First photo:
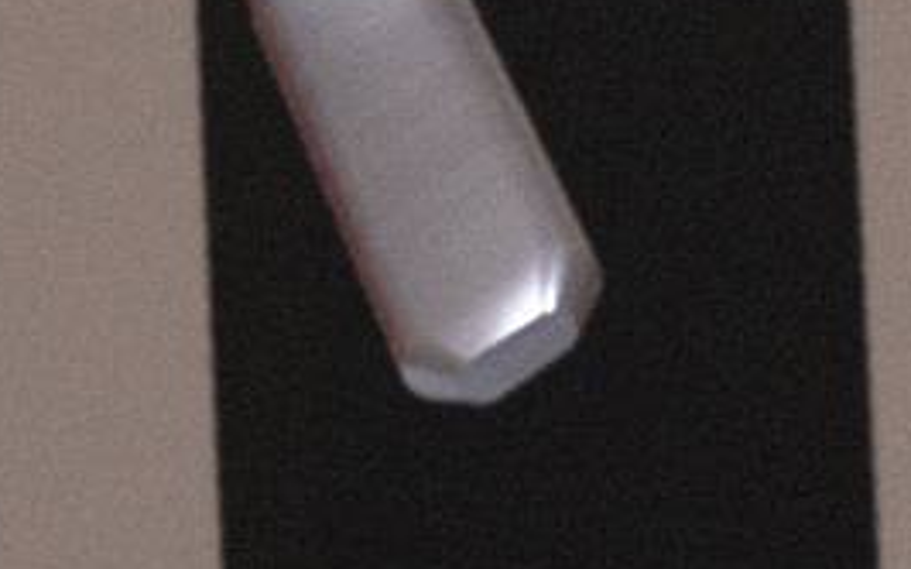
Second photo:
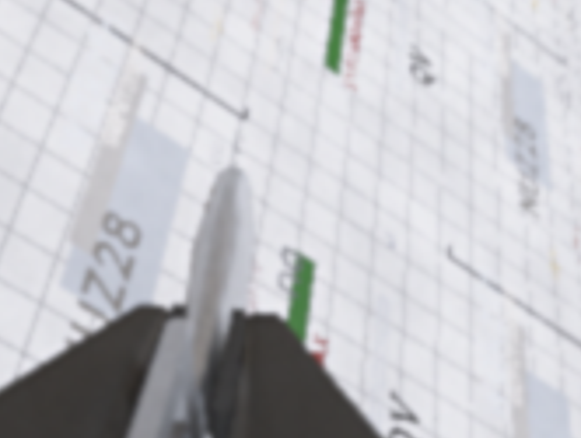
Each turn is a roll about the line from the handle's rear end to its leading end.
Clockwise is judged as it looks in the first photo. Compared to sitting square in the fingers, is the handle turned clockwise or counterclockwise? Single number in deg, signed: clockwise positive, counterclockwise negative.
10
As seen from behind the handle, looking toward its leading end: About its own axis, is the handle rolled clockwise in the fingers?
no
